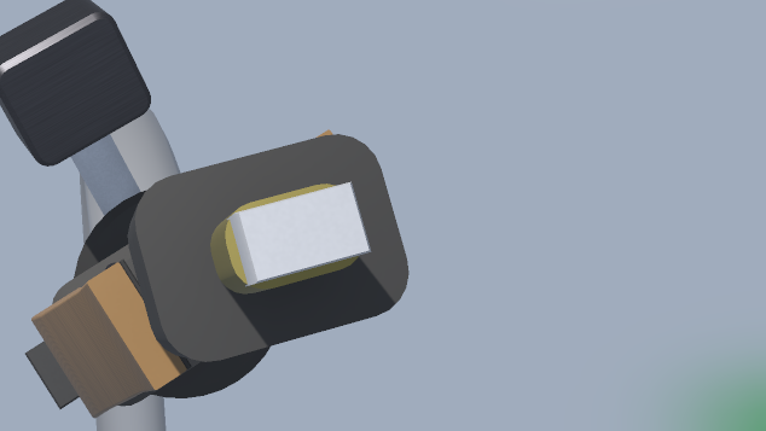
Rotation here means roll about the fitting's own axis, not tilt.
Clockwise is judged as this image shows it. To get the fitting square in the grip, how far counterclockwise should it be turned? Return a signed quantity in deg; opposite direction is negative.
17

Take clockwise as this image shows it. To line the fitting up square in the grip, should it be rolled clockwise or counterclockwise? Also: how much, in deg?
17° counterclockwise

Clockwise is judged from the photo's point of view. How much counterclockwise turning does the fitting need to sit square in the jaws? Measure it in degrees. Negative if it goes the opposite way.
17

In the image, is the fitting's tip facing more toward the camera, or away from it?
Toward
